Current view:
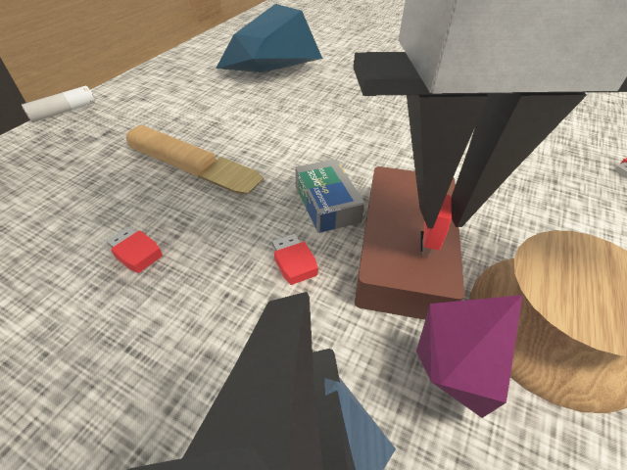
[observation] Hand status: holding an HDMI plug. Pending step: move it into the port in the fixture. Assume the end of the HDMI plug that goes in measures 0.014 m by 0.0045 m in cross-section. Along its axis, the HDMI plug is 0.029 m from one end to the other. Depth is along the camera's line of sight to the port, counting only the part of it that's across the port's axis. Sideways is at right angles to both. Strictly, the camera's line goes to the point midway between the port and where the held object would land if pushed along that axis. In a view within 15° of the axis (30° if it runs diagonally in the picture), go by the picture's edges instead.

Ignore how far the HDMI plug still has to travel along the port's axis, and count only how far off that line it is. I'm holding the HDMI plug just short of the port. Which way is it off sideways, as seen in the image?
Right.
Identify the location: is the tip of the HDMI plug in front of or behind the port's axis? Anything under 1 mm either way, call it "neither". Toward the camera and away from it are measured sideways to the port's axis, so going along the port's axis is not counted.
In front
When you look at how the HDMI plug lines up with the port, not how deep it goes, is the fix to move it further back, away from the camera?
Yes
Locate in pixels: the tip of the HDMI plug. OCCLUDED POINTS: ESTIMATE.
(427, 247)
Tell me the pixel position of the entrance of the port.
(425, 241)
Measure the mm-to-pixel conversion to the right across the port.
2.0
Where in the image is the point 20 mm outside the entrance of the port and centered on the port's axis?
(435, 213)
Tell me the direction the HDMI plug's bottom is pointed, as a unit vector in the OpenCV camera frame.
[-0.04, 0.68, 0.74]
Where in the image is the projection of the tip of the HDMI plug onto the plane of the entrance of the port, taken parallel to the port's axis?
(426, 247)
